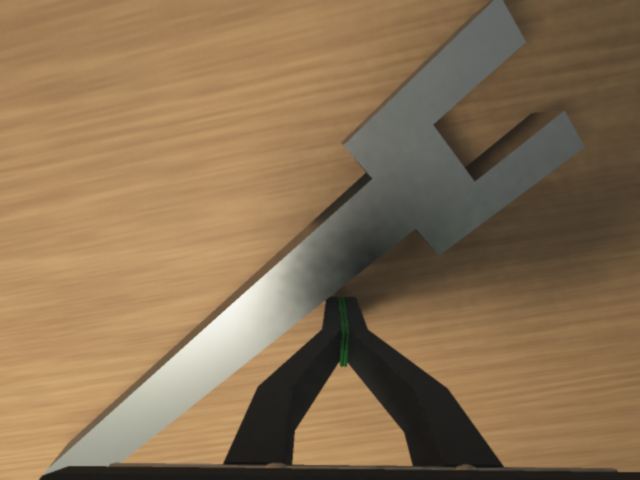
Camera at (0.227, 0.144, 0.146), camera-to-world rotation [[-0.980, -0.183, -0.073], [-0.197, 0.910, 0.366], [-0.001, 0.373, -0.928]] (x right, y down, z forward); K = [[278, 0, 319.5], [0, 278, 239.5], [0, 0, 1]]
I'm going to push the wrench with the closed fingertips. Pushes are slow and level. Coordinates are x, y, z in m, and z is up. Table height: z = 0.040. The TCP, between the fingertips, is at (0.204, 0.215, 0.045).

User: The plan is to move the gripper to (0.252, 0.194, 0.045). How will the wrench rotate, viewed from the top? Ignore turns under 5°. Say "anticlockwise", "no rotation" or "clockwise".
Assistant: anticlockwise
